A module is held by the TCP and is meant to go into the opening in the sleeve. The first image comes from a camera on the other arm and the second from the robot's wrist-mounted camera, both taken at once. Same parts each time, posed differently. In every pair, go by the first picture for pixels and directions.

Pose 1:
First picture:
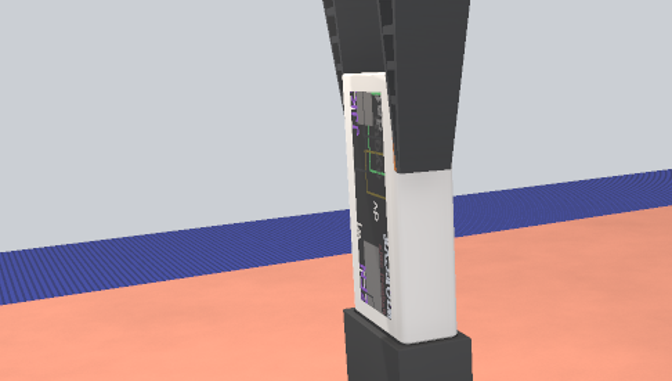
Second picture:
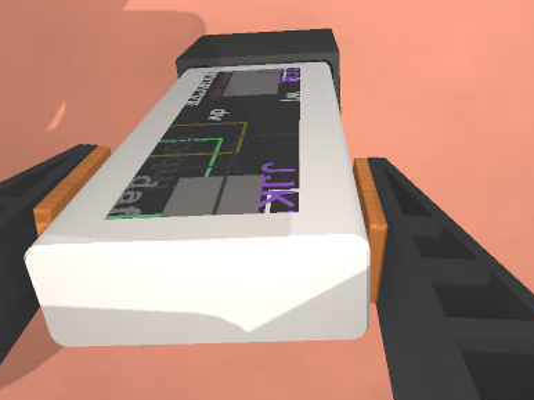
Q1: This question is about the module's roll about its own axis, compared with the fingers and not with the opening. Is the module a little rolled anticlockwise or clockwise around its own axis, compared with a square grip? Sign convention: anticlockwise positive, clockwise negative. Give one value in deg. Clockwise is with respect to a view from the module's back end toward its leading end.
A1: 5.7
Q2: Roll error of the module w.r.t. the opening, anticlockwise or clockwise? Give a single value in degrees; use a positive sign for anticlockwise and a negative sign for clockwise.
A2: 0.0
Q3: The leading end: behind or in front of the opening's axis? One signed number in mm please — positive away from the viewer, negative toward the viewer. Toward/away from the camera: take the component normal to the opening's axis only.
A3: -0.3
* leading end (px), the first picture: [403, 321]

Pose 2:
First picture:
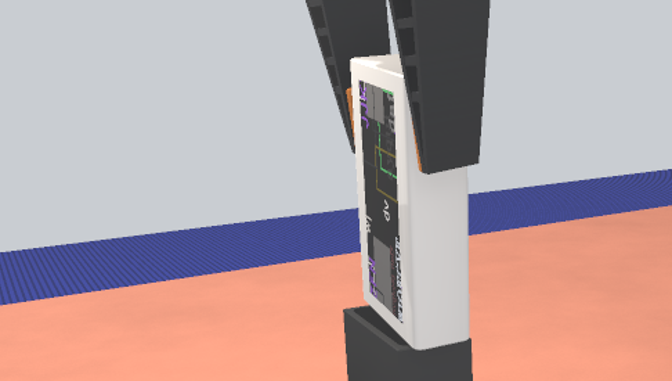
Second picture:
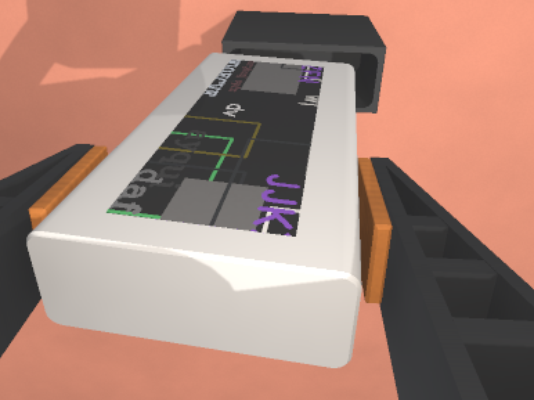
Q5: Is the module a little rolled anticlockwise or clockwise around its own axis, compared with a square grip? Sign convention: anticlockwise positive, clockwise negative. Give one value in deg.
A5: -0.1
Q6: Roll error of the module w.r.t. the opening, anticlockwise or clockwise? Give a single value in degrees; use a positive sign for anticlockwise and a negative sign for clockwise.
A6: 0.0
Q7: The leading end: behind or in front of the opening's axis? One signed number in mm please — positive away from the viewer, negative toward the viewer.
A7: -6.2
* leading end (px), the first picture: [413, 317]

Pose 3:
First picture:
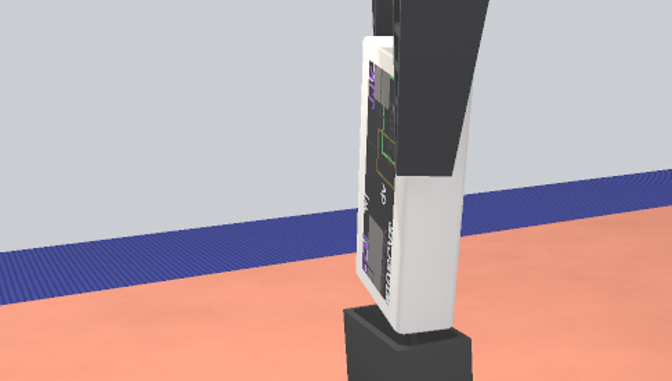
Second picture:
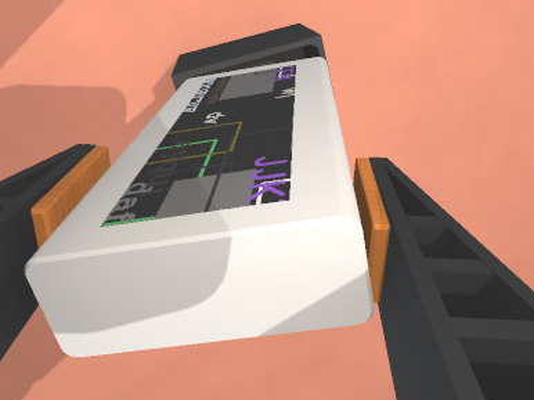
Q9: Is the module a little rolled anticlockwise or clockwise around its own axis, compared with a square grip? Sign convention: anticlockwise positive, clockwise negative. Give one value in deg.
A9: 12.5
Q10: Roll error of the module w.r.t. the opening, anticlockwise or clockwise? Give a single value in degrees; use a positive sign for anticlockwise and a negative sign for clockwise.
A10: -2.8
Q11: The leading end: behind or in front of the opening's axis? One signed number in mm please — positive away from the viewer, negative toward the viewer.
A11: -0.3
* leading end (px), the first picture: [401, 298]

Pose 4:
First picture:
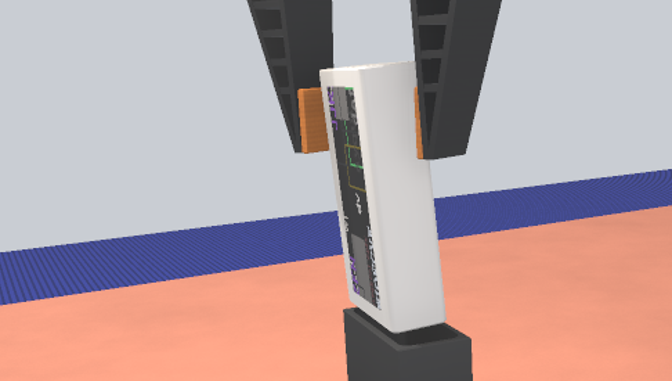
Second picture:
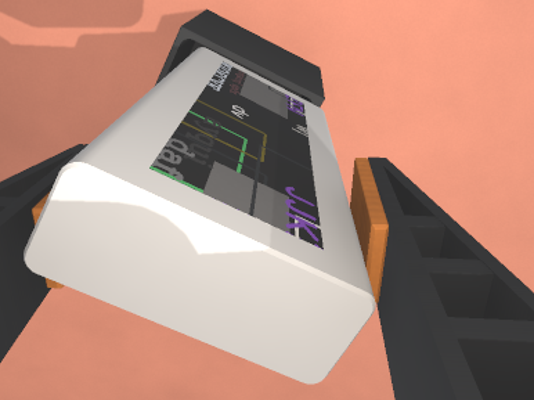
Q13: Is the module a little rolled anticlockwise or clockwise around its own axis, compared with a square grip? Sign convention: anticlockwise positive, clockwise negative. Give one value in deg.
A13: -26.7
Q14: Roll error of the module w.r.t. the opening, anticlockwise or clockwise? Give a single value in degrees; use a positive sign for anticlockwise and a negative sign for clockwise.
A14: -1.3
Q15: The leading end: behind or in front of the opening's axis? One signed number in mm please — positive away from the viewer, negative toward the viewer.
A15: 4.0
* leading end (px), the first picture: [395, 310]
